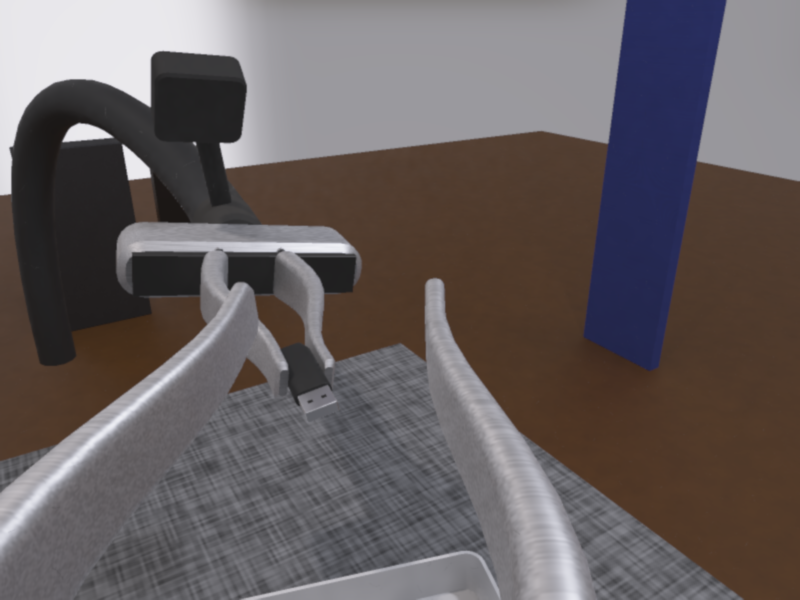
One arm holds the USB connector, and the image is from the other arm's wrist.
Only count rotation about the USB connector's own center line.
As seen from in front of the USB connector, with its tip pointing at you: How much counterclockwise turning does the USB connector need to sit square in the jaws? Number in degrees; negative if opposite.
-19
